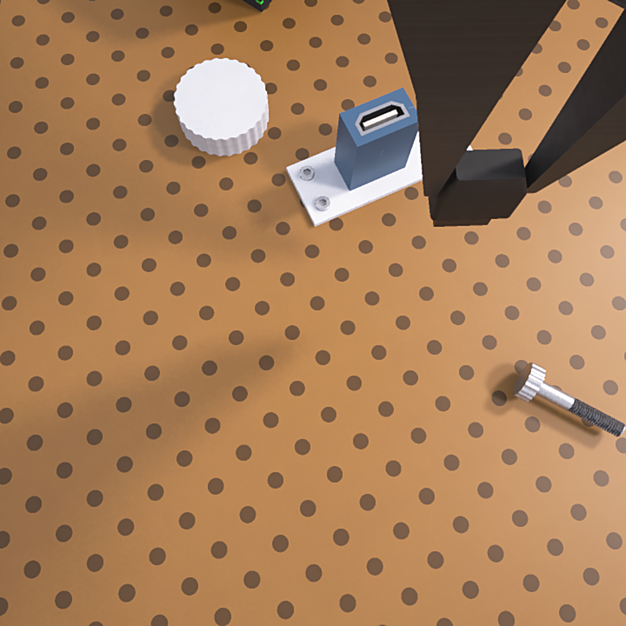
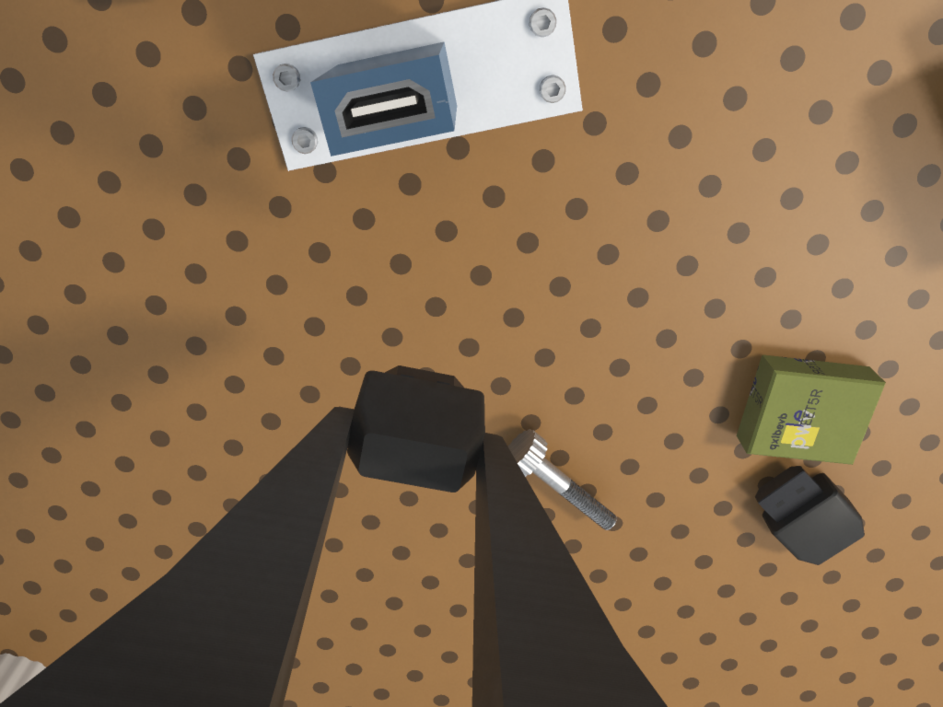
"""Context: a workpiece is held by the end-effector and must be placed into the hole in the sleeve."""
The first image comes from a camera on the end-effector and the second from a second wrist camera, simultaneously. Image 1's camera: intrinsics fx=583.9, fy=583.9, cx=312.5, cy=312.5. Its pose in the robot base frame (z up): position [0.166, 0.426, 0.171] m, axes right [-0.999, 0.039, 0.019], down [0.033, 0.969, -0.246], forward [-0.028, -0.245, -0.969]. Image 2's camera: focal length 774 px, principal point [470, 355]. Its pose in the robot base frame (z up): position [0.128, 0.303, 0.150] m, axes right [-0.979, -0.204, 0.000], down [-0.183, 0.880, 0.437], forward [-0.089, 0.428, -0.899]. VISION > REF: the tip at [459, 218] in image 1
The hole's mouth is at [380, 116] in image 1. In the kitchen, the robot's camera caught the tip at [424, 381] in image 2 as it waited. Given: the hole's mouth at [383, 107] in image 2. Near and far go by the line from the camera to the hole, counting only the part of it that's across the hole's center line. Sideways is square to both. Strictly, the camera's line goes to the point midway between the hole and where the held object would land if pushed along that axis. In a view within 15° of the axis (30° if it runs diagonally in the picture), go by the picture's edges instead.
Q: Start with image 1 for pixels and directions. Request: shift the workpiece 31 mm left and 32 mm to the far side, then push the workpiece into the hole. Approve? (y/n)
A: No. Turn the workpiece 23 deg counterclockwise, as seen from its back end. Then make that move, and push it straight in.
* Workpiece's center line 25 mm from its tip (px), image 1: [487, 168]
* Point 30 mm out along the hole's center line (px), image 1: [396, 49]
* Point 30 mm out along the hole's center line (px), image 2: [360, 140]
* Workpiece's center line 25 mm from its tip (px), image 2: [413, 456]
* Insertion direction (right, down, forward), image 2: [0.00, -0.44, 0.90]
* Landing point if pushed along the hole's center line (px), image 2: [429, 340]
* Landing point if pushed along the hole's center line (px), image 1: [443, 242]
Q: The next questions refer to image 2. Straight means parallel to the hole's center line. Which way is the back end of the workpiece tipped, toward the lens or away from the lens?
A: Toward the lens
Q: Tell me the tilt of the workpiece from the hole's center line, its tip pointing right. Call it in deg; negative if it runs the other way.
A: 1
